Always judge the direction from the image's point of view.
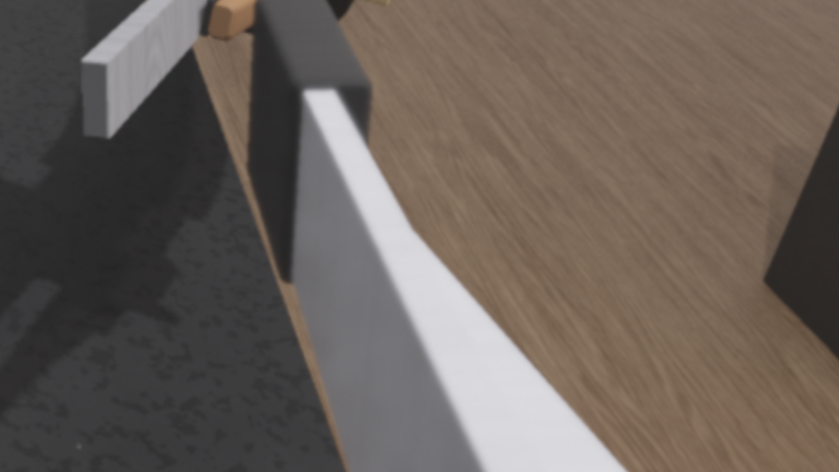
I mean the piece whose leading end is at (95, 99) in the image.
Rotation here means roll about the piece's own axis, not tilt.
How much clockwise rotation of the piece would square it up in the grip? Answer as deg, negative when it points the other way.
11.0
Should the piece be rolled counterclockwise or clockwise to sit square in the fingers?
clockwise
